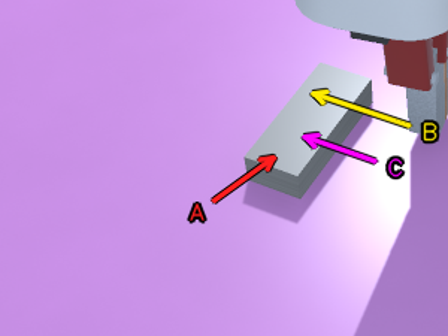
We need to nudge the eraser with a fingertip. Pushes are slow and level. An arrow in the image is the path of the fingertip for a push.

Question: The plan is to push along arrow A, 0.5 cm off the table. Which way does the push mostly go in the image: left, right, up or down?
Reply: right

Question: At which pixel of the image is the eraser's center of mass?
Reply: (310, 128)

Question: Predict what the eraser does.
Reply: It slides along with almost no turn.
